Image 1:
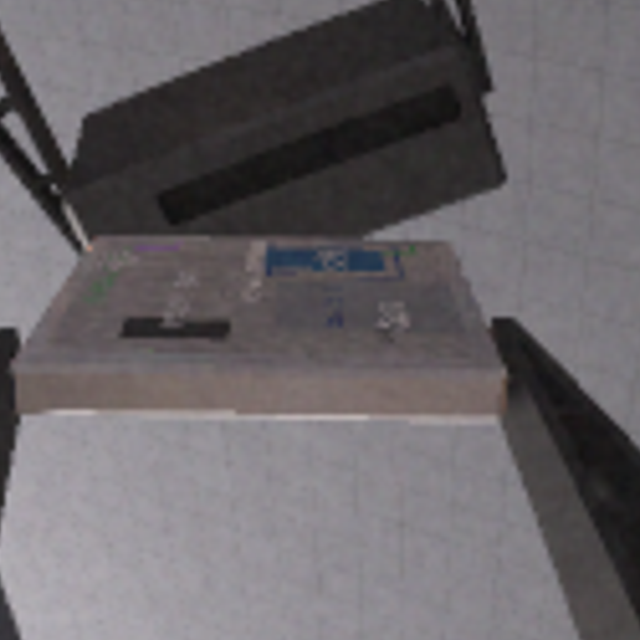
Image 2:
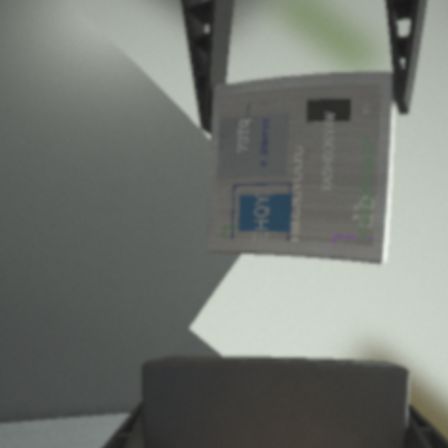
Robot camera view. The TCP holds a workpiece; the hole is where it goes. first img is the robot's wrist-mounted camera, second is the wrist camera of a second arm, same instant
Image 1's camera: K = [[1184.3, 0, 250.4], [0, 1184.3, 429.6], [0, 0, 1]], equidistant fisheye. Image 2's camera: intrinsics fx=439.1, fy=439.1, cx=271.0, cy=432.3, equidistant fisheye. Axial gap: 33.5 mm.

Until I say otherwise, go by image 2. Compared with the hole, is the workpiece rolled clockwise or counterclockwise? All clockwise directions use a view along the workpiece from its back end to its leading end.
clockwise

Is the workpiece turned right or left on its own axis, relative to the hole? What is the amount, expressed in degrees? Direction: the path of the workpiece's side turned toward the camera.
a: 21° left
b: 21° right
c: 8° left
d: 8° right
a

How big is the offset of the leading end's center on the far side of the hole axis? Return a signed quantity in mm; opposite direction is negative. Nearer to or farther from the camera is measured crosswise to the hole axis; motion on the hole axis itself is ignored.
1.5

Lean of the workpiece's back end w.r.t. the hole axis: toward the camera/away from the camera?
toward

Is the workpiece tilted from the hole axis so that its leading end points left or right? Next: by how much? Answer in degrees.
left, 1°

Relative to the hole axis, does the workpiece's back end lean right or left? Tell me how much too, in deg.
right, 1°

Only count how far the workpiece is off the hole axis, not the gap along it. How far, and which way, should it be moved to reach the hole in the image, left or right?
10.7 mm left

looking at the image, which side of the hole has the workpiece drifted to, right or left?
right
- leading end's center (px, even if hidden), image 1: x=271, y=255
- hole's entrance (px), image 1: x=309, y=154
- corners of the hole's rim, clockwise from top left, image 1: x=153, y=194, x=452, y=82, x=464, y=118, x=169, y=228
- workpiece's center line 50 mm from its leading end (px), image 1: x=259, y=360
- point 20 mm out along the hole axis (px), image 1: x=319, y=193
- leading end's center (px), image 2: x=291, y=256
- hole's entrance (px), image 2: x=255, y=359
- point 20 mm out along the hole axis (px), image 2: x=256, y=296
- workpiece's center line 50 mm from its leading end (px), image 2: x=298, y=108
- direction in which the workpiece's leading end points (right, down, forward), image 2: [-0.04, 0.91, 0.41]
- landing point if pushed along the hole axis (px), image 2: x=288, y=359
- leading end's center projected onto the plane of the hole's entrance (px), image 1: x=260, y=182

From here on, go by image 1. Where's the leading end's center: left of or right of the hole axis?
left

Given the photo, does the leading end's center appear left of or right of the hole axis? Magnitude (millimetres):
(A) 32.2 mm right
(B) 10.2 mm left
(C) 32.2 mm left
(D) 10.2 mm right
B
